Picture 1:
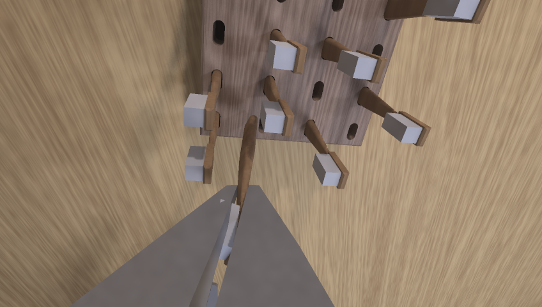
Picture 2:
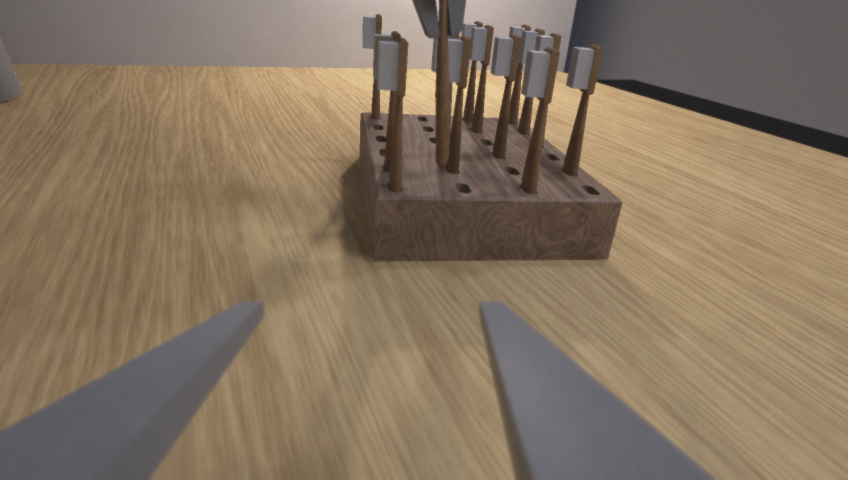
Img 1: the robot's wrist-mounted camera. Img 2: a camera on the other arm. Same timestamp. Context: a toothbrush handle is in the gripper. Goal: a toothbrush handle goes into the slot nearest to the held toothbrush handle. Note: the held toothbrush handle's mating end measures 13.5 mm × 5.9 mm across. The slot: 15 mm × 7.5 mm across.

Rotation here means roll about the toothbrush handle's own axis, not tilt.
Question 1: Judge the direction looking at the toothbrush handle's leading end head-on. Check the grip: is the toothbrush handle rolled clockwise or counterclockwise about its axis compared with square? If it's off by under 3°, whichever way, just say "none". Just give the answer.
Counterclockwise
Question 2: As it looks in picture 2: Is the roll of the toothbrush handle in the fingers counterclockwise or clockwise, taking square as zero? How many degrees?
29° clockwise
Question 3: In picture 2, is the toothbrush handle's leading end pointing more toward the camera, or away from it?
Away
